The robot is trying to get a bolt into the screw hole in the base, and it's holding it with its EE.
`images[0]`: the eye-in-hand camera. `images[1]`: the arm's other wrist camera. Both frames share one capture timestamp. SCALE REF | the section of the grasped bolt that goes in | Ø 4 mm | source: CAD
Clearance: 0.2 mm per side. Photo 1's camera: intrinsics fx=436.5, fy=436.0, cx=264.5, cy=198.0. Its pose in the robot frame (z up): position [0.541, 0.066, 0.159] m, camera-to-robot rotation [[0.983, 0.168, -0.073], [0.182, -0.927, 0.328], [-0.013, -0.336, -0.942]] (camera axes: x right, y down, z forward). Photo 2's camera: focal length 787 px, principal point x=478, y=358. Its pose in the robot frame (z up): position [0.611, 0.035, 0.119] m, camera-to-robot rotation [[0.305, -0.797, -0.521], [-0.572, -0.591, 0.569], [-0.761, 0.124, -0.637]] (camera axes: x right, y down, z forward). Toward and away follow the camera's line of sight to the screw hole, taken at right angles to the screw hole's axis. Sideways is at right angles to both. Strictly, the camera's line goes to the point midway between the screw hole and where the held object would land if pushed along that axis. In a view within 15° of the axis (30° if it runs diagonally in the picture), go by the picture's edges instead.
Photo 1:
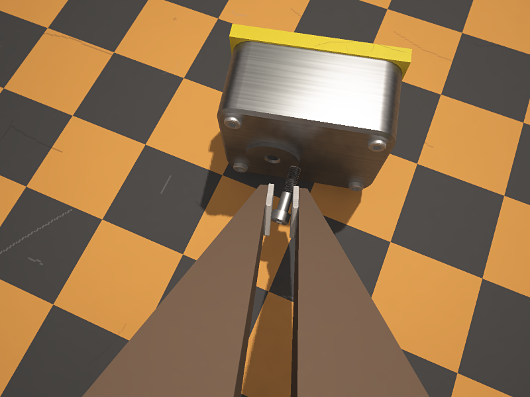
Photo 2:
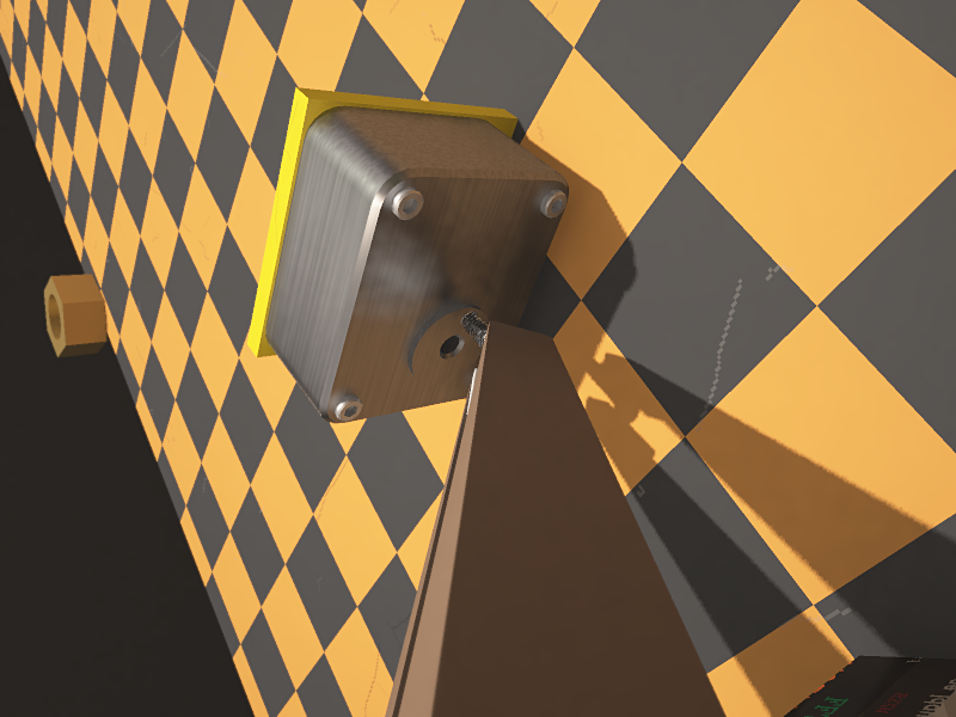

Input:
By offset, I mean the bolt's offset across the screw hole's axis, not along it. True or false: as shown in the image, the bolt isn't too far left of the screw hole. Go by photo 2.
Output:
True
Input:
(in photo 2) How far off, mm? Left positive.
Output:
-6 mm
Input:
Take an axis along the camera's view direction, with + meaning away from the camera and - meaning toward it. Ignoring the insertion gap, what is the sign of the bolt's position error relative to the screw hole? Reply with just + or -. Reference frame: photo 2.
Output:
-
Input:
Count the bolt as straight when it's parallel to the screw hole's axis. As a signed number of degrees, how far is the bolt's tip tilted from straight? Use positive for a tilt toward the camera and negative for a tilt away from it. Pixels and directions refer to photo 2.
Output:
+9°
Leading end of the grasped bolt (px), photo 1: x=295, y=167
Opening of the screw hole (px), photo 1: x=272, y=159
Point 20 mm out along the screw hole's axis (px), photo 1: x=261, y=214
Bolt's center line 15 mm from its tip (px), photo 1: x=282, y=209
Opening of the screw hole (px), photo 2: x=452, y=346
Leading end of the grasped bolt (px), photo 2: x=468, y=318
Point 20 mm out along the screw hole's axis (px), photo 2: x=512, y=410
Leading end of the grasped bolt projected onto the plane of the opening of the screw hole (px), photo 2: x=462, y=312
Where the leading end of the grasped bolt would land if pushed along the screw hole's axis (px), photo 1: x=296, y=162
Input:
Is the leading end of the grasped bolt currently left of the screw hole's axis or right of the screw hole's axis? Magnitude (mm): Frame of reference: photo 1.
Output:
Right, 8 mm
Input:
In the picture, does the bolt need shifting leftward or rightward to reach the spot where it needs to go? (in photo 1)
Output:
It needs shifting leftward.
